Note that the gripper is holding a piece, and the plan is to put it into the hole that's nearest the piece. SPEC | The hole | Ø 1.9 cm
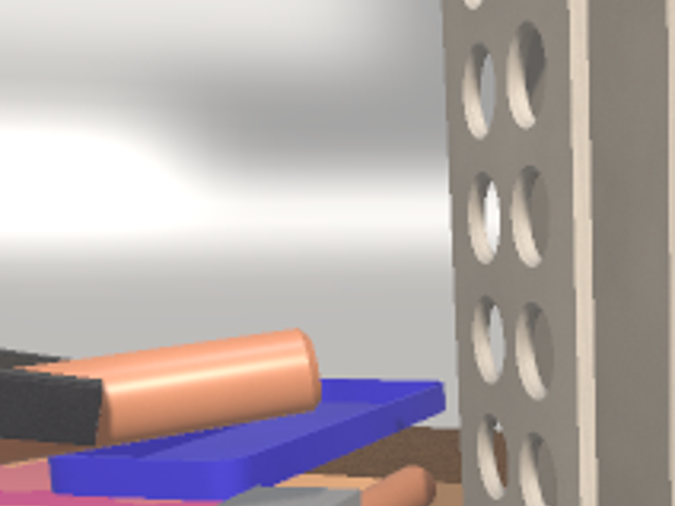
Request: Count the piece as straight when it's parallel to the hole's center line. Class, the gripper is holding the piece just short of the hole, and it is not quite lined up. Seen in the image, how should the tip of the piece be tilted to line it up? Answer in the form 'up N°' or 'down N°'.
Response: down 5°
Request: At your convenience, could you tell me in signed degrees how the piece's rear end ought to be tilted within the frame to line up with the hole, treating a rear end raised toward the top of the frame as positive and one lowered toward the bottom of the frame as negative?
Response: +5°
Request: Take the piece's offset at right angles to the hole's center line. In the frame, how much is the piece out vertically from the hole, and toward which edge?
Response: 4 mm, toward the bottom edge
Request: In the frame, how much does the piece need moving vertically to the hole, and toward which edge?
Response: 4 mm, toward the top edge
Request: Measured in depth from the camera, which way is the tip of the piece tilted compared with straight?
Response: Toward the camera
